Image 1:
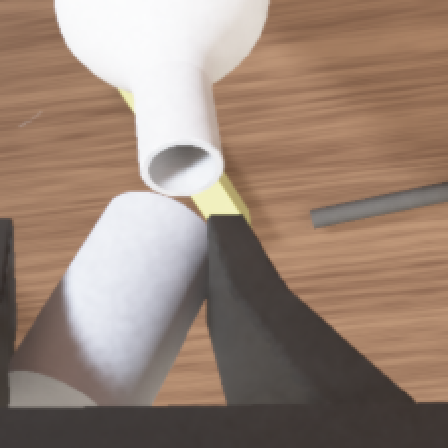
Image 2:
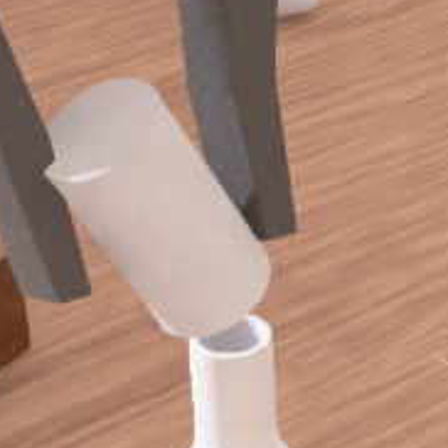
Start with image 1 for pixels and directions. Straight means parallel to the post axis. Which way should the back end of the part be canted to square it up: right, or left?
It should be canted right.
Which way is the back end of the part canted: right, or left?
It's canted left.
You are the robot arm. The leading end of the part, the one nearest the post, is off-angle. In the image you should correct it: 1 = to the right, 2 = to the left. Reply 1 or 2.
2
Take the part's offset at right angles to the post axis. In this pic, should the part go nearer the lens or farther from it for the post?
Nearer
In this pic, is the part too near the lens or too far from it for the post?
Too far
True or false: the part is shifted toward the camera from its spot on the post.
False
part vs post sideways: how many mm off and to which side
3.5 mm, left
